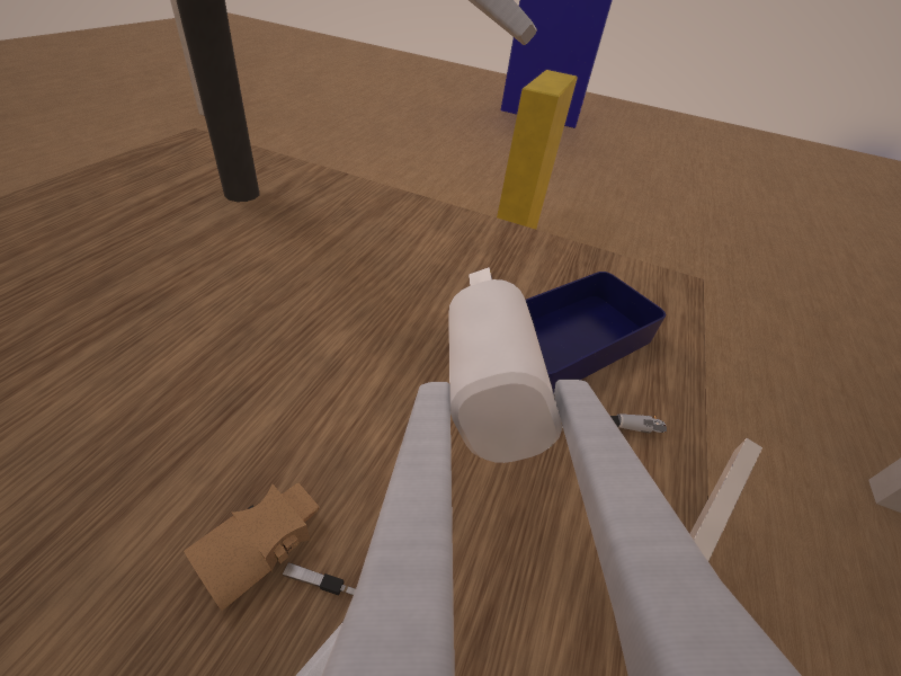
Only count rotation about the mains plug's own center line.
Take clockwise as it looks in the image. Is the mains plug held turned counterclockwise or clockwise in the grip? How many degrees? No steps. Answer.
20° counterclockwise
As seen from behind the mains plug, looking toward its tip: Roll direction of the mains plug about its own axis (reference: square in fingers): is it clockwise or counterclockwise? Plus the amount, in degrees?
20° counterclockwise
